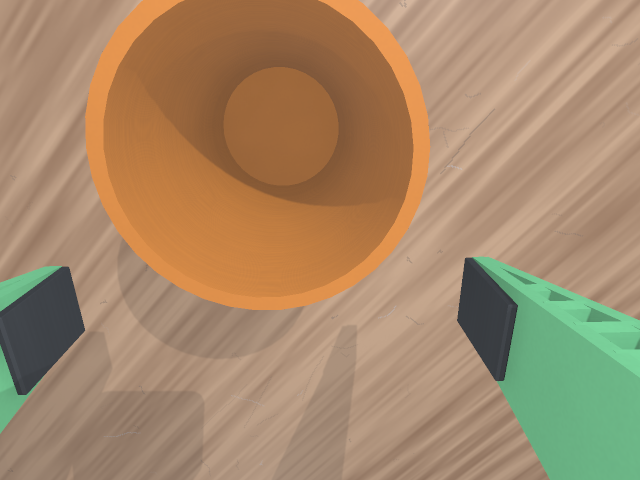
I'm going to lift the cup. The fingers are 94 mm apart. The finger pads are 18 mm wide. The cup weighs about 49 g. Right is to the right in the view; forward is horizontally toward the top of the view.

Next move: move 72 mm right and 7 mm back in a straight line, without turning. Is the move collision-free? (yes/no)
no
